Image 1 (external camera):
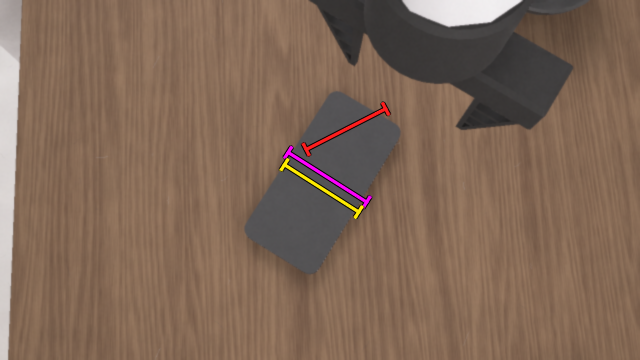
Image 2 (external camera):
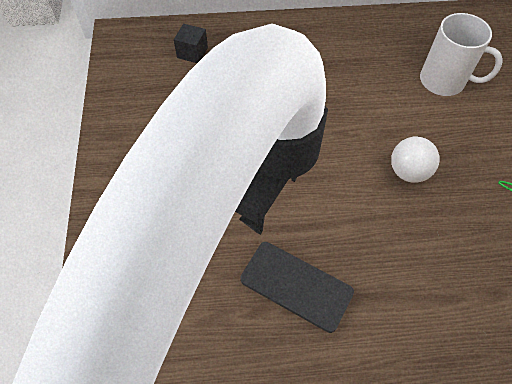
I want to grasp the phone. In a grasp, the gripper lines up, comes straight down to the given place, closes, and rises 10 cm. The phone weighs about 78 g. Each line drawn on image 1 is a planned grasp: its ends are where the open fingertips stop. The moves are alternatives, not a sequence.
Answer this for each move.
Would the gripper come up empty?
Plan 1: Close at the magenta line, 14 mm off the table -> Yes.
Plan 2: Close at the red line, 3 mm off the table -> Yes.
